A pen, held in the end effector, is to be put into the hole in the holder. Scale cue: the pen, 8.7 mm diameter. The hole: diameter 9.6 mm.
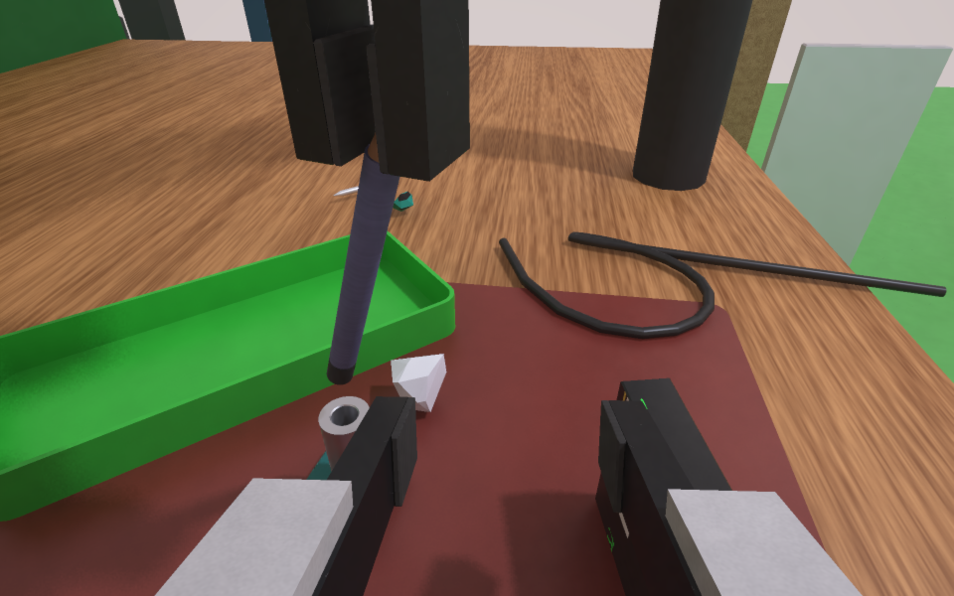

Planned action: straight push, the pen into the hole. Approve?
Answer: Not yet. Tilt the pen's tail end 12° left and 17° away from the camera, pivoting on its bottom. Move the pen 1.1 mm left. Then slide it straight in.
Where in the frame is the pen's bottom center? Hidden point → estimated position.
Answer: (339, 375)
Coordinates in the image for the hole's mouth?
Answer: (344, 414)
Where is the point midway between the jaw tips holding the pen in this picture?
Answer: (385, 154)
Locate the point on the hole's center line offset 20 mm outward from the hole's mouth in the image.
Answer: (335, 374)
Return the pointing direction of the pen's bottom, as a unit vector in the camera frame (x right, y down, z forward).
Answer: [-0.29, 0.65, 0.70]
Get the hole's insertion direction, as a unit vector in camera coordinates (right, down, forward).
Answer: [0.00, 0.82, 0.58]
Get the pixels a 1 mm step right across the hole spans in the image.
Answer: 2.9
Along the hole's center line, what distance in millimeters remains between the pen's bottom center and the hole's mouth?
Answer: 18.9 mm
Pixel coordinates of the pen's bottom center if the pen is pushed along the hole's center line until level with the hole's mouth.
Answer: (347, 413)
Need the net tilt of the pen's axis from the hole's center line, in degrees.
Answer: 21
